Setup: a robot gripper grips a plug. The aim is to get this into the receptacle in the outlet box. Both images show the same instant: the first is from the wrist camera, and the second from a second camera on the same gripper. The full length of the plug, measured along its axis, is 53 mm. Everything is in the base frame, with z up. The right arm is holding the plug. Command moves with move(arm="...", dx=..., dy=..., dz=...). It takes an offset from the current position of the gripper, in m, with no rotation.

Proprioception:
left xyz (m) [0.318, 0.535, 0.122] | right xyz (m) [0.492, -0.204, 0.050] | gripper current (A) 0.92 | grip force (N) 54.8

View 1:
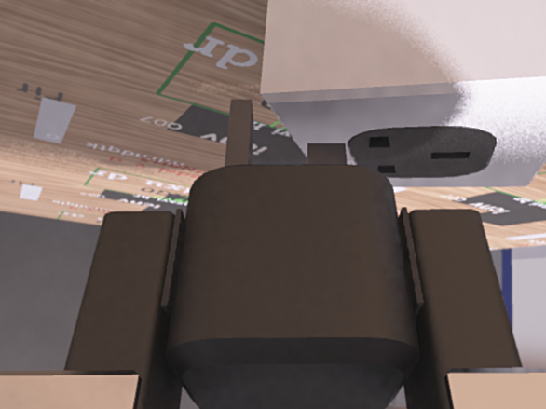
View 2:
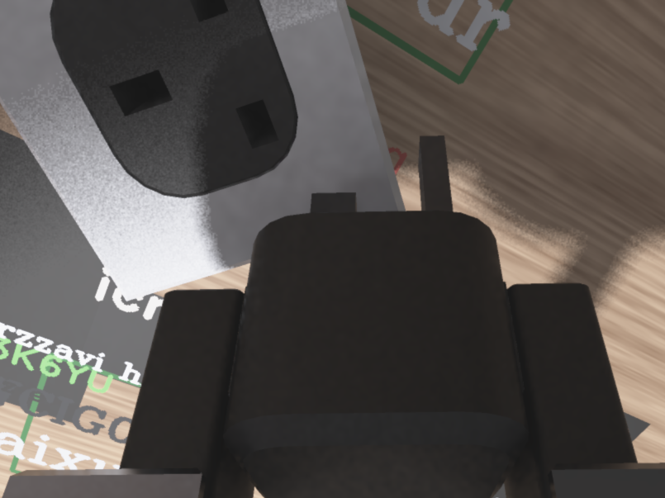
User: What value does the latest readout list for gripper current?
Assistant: 0.92 A
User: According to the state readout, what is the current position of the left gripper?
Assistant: [0.318, 0.535, 0.122]
